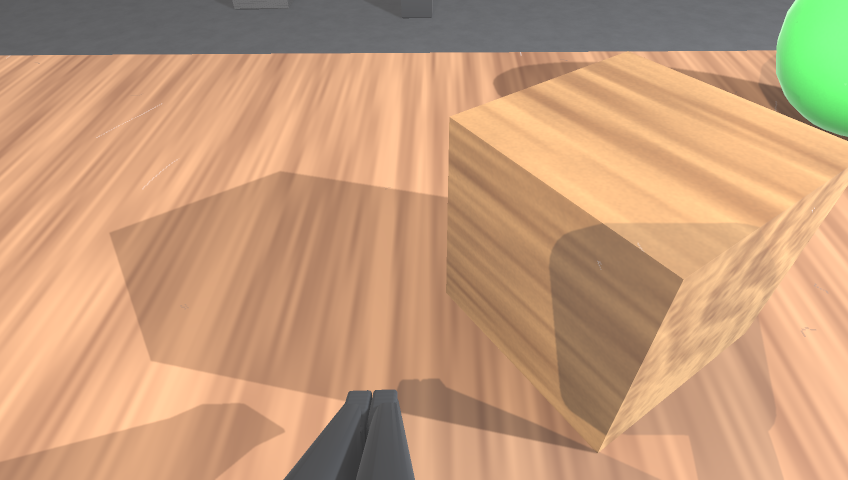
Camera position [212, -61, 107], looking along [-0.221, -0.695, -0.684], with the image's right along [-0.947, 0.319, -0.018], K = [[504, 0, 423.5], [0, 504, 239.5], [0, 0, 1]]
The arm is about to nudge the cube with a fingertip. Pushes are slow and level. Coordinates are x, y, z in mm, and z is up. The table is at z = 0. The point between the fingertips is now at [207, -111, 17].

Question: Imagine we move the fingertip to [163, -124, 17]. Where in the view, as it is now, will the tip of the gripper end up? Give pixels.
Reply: [545, 302]

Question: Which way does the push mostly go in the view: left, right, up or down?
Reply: right

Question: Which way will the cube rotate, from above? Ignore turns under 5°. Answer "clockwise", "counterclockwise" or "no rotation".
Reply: no rotation

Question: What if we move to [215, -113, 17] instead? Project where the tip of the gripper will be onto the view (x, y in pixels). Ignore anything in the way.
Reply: [333, 410]

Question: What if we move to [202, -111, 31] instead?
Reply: [396, 358]

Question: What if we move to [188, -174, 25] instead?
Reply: [381, 173]
